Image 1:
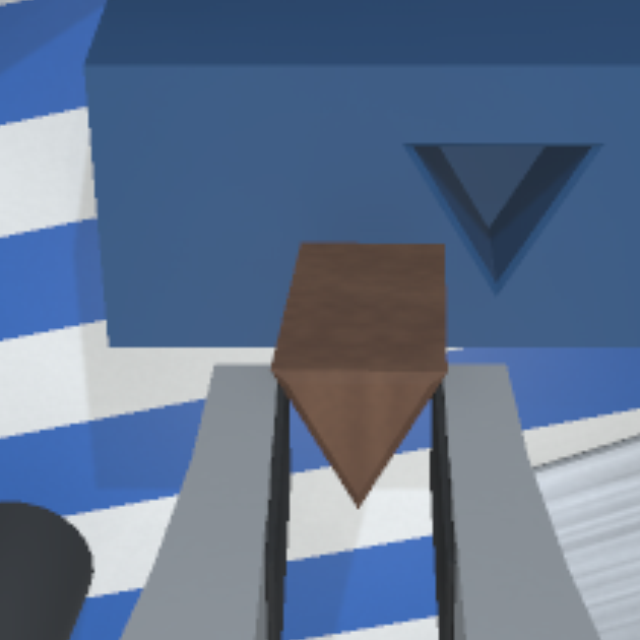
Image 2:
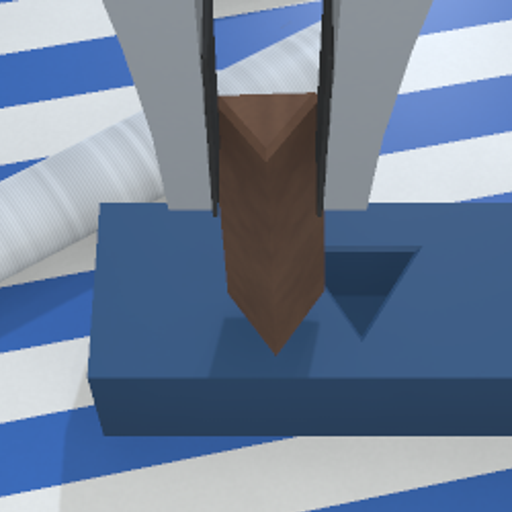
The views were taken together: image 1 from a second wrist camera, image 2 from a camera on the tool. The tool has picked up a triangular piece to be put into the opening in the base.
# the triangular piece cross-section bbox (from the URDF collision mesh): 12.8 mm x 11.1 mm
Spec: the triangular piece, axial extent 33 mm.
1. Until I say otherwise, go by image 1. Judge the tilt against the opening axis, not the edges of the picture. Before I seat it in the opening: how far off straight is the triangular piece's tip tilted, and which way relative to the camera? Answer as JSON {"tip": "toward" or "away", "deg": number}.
{"tip": "away", "deg": 10}

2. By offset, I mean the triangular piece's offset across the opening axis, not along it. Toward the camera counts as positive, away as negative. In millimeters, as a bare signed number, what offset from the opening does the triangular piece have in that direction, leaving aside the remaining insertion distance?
-6.4

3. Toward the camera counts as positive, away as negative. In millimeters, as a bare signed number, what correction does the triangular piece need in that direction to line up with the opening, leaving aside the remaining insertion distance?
6.4

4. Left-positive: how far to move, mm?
-12.0 mm

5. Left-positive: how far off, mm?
12.0 mm
